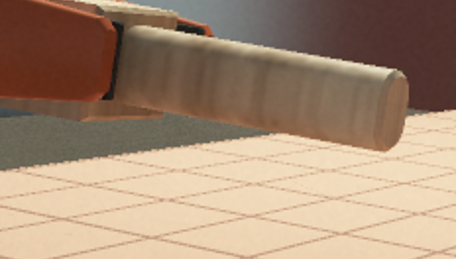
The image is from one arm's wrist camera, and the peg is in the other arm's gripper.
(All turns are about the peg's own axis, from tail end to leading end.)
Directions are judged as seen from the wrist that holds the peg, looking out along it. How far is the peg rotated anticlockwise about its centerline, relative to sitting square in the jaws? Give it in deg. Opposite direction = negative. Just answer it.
0
